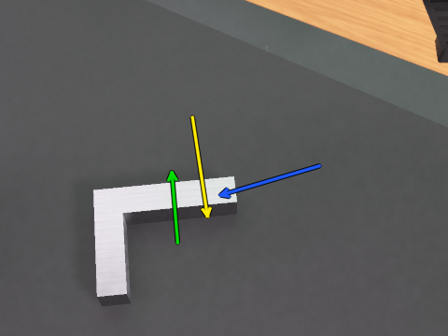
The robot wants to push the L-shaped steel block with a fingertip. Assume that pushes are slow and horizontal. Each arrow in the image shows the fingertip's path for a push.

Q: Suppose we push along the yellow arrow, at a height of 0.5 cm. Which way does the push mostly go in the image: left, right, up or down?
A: down

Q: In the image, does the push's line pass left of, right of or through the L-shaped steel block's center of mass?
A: Right of it

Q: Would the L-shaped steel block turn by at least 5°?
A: Yes.
